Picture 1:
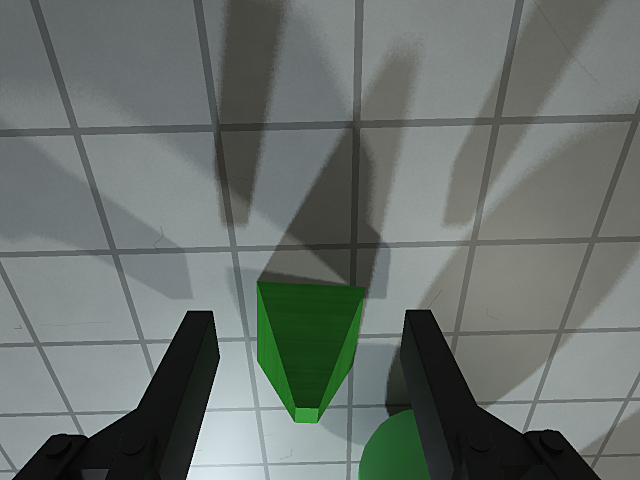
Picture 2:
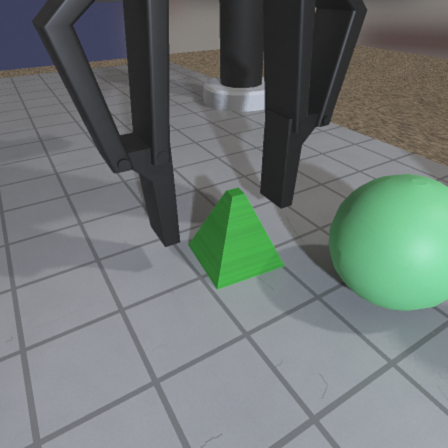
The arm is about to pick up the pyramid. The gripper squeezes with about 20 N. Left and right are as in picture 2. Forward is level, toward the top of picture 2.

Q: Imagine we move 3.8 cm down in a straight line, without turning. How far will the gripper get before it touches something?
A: About 1.9 cm
